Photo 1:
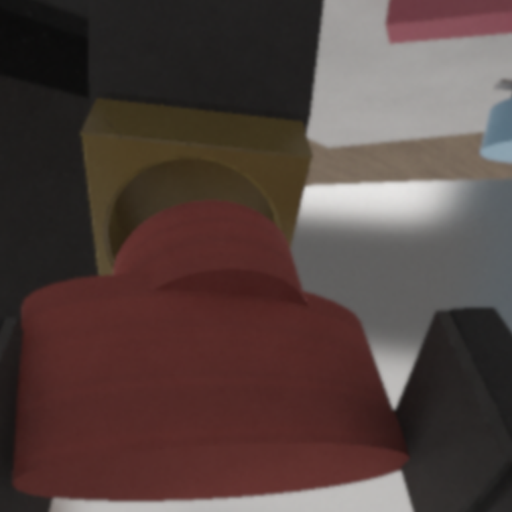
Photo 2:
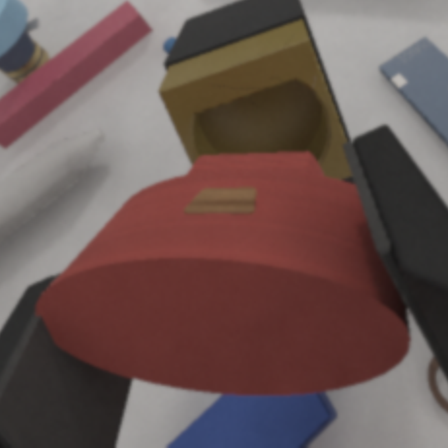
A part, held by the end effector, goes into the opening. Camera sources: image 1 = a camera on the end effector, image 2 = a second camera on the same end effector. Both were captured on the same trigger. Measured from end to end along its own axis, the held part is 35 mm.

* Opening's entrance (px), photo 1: [193, 247]
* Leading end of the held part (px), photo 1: [202, 271]
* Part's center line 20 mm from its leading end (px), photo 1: [221, 374]
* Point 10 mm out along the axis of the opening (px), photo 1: [191, 279]
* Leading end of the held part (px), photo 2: [260, 189]
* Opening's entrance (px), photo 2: [260, 134]
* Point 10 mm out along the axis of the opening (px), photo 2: [260, 159]
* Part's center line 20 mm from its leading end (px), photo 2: [234, 252]
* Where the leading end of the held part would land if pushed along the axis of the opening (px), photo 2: [259, 152]
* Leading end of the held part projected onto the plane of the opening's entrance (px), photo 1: [204, 227]

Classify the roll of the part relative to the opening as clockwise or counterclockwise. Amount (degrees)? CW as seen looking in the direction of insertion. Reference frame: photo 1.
11.6 deg clockwise

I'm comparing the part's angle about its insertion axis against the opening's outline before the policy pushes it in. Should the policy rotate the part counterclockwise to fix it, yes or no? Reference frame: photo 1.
Yes.

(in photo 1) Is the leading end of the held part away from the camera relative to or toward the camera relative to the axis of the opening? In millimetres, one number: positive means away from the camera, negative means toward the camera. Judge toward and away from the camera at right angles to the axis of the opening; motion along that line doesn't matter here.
-4.3

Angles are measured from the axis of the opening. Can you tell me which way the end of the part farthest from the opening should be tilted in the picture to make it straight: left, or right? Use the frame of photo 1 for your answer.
Left

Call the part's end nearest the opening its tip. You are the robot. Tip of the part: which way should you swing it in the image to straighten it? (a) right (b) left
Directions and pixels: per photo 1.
a

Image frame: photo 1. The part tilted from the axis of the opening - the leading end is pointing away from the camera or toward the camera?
Toward

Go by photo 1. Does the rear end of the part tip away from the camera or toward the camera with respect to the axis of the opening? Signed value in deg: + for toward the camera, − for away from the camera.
-11.1

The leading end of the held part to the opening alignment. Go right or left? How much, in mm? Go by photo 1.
1.8 mm left

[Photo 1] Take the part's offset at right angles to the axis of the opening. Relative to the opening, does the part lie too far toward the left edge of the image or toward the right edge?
It lies too far toward the right edge.

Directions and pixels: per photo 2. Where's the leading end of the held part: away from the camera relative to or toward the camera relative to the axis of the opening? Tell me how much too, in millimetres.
4.7 mm away

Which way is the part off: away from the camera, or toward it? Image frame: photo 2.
away
